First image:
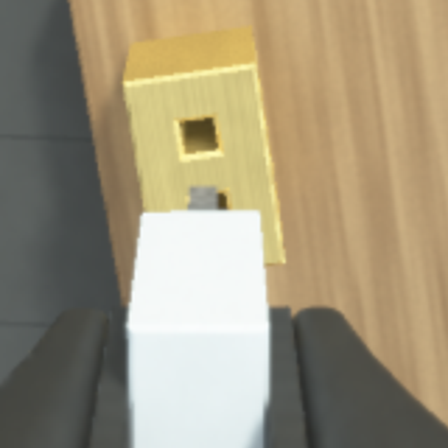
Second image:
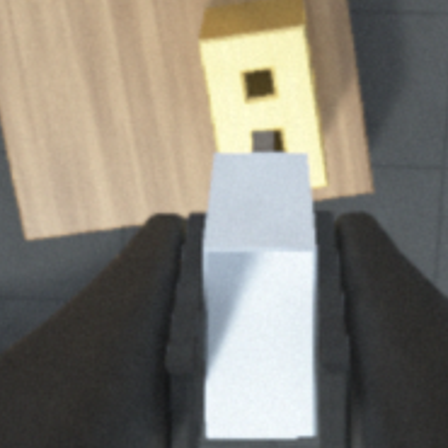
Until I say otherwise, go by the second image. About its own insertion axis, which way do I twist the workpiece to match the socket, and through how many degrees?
Counterclockwise, through 8 degrees.
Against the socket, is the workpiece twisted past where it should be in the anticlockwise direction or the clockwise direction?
clockwise
